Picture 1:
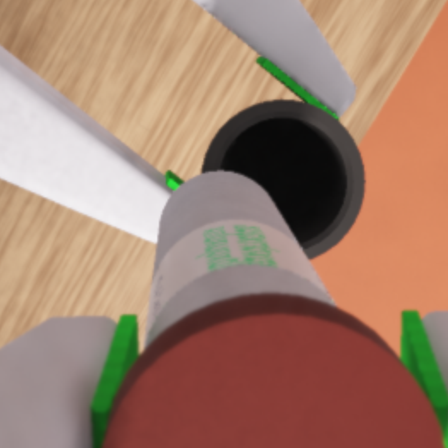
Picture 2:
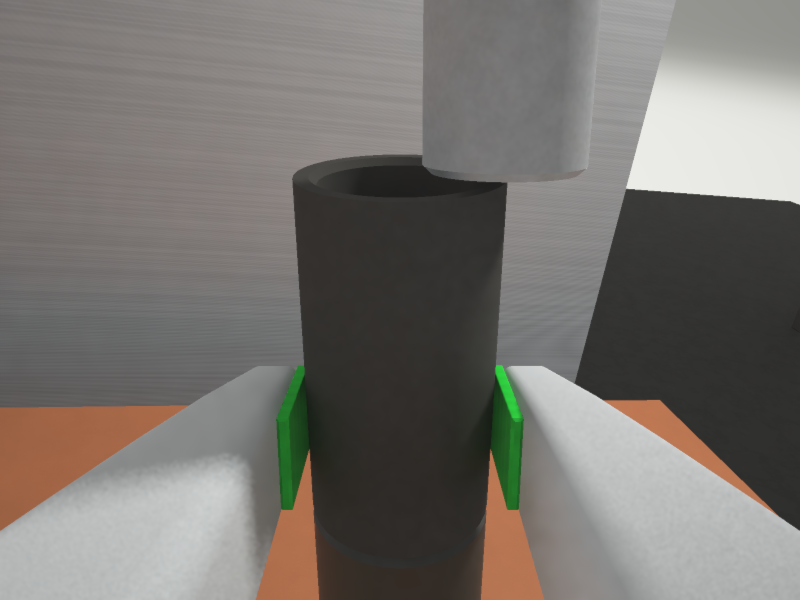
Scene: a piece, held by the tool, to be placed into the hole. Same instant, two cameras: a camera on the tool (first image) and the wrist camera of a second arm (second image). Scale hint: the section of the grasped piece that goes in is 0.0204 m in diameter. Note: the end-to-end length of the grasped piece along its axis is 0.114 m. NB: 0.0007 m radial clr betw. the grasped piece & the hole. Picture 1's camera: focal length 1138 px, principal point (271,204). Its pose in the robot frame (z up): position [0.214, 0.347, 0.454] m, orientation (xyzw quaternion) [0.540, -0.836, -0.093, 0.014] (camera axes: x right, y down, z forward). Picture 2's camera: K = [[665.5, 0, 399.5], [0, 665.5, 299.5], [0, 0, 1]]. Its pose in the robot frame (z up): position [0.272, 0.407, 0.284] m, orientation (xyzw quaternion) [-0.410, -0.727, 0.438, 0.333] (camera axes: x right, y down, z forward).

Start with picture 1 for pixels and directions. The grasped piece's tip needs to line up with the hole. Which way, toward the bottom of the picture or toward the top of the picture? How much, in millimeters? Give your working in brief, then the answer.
Tip at (219,230), hole at (282,182)
Gap along the axis ≈ 1.0 mm
Pushed straight in, it lands at (219,230)
Its miss has a component of 47.9 px toward the bottom of the picture
Scale that way ≈ 5.92 px/mm
Offset = 47.9 / 5.92 = 8.1 mm
Final answer: 8.1 mm up
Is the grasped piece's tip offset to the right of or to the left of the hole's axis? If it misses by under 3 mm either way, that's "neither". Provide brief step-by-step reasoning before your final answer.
Tip at (219,230), hole at (282,182)
Gap along the axis ≈ 1.0 mm
Pushed straight in, it lands at (219,230)
Its miss has a component of 63.2 px to the left
Scale that way ≈ 5.92 px/mm
Offset = 63.2 / 5.92 = 10.7 mm
Final answer: Left
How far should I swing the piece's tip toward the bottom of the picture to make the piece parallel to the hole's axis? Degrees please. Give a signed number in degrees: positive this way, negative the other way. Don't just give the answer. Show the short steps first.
Tip at (219,230)
50 mm back along its center line: (233,293)
If it were straight, that would be at (203,271)
The difference has a component of 22.4 px toward the bottom of the picture
At about 7.98 px/mm, that's 22.4 / 7.98 = 2.8 mm
Its rear end leans asin(2.8 / 50) = 3° that way, so its tip points toward the top of the picture
Final answer: +3
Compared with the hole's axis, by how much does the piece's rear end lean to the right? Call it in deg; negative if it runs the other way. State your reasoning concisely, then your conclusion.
Tip at (219,230)
50 mm back along its center line: (233,293)
If it were straight, that would be at (203,271)
The difference has a component of 29.7 px to the right
At about 8.02 px/mm, that's 29.7 / 8.02 = 3.7 mm
Its rear end leans asin(3.7 / 50) = 4° that way, so its tip points to the left
Final answer: +4
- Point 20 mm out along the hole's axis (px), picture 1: (284,190)
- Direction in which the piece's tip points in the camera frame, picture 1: [-0.08, -0.13, 0.99]
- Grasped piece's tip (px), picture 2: (503,172)
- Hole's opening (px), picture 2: (399,174)
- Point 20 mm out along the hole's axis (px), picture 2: (399,7)
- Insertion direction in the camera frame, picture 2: [0.00, 0.92, 0.39]
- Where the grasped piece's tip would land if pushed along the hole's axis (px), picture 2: (502,180)
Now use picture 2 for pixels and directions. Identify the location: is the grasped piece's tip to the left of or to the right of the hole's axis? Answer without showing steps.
Right
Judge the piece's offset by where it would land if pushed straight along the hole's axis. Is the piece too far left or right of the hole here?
right
